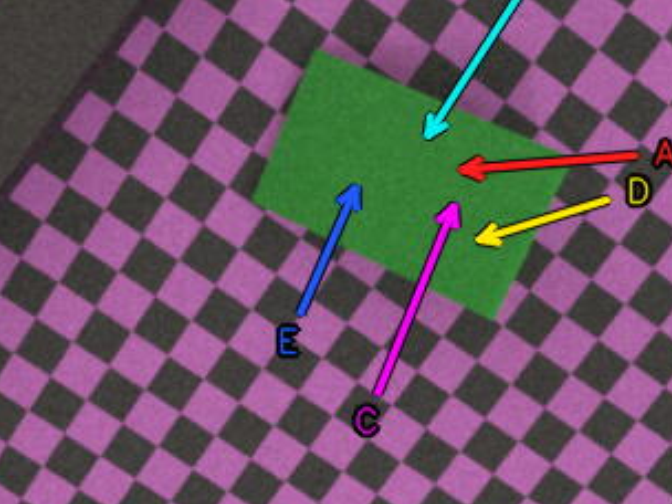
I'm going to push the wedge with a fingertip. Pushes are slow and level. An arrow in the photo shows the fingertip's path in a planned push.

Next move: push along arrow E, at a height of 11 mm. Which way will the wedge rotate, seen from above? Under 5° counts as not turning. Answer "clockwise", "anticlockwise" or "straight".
clockwise
